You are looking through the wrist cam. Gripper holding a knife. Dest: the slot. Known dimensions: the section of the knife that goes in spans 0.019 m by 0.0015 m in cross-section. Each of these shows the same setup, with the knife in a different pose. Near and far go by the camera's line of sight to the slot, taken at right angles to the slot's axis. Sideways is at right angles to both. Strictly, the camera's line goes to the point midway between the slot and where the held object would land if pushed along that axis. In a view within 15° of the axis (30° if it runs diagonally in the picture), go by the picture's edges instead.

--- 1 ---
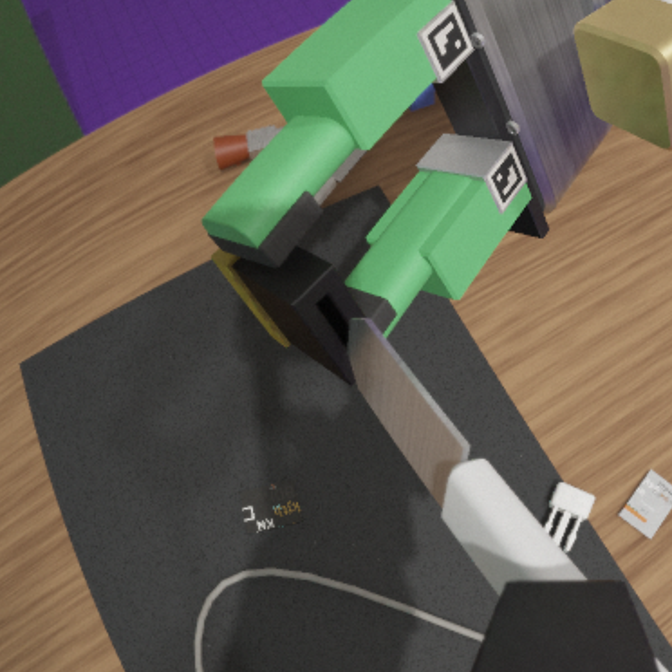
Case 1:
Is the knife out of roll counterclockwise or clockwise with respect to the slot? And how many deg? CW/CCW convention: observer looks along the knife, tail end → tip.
Clockwise, 31.3°
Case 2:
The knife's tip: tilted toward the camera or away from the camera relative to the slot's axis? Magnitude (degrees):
Away, 2.9°
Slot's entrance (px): [343, 329]
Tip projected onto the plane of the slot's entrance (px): [342, 330]

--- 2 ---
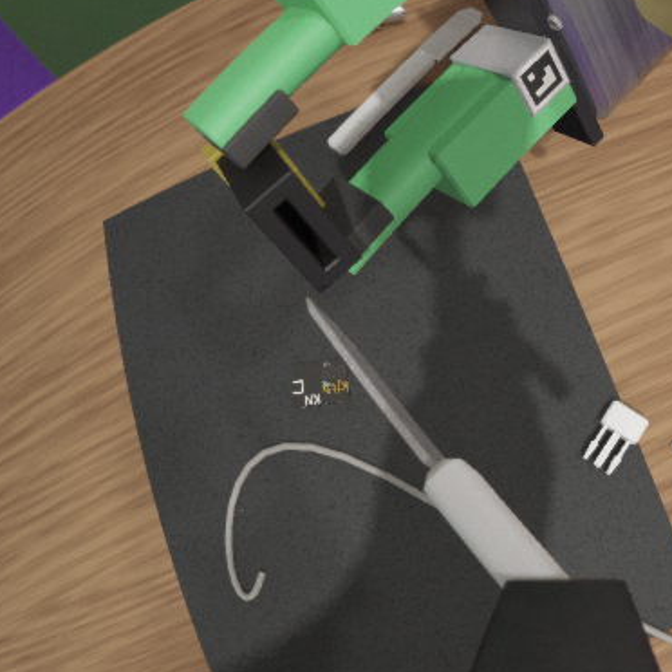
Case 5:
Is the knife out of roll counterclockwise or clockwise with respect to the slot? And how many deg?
Counterclockwise, 0.2°
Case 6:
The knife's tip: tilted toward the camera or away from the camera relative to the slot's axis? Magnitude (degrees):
Toward, 8.6°
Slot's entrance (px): [307, 236]
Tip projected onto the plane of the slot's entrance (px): [299, 281]

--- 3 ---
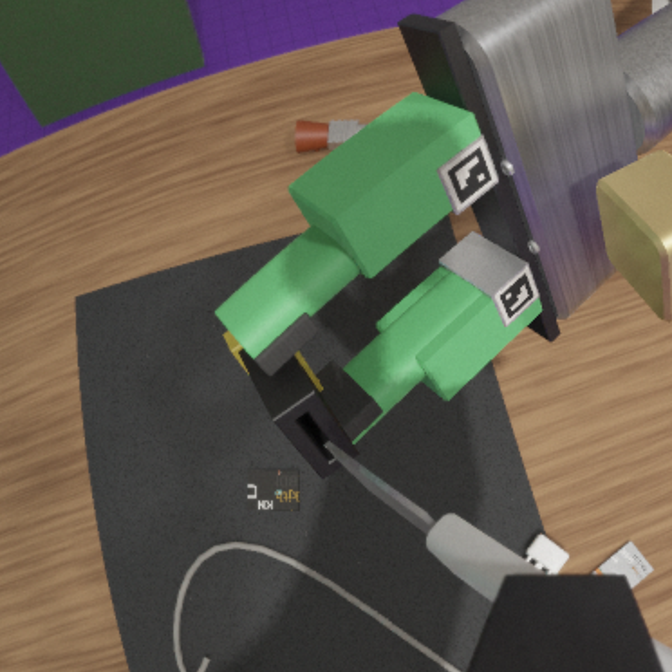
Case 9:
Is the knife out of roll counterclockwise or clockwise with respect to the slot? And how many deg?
Counterclockwise, 4.9°
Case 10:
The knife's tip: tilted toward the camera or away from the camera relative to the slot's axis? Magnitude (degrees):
Away, 18.2°
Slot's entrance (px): [319, 438]
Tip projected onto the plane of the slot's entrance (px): [318, 427]

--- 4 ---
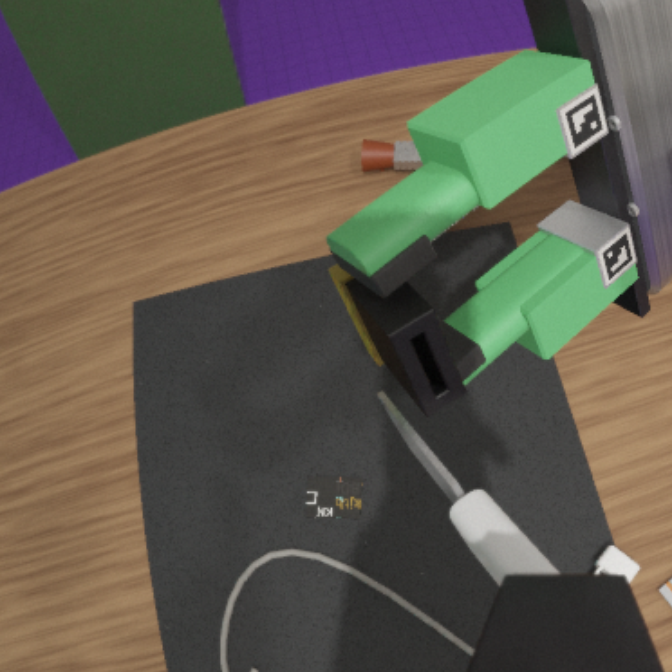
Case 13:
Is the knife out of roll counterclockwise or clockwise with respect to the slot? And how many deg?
Counterclockwise, 1.0°
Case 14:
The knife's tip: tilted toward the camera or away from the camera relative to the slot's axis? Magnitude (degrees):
Away, 9.3°
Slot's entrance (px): [430, 366]
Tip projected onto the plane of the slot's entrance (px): [384, 405]

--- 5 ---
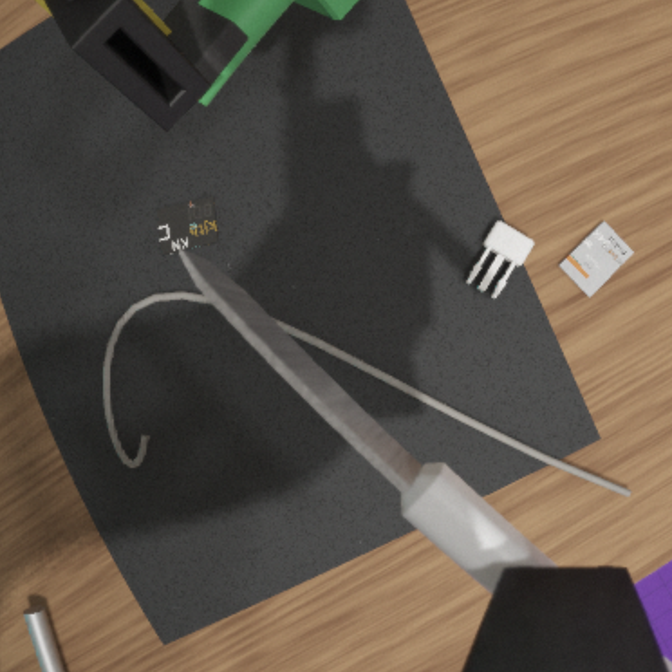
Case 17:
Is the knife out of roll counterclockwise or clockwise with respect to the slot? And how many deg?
Clockwise, 0.2°
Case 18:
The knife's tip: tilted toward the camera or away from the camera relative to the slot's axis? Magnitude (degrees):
Toward, 21.2°
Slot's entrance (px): [146, 68]
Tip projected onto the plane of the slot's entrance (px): [116, 137]

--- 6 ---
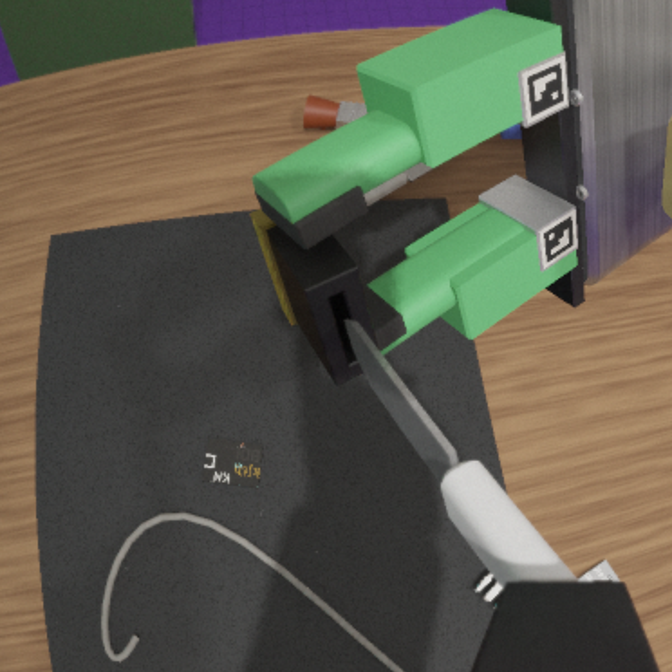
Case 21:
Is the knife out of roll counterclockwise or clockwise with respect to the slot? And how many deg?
0.0°
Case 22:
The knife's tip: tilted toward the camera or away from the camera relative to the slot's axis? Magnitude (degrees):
0.0°
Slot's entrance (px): [346, 330]
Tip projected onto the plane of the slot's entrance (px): [346, 330]
